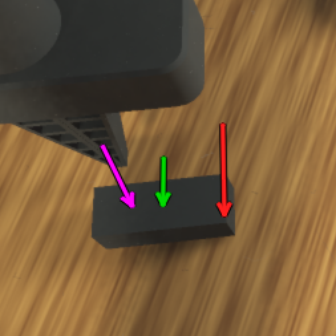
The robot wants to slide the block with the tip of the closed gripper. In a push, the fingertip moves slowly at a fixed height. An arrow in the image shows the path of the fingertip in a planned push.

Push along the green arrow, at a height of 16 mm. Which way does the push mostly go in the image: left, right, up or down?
down

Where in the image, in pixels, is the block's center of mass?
(165, 211)

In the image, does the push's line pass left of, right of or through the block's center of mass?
Through it

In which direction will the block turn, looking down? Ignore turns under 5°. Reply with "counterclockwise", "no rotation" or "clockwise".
no rotation
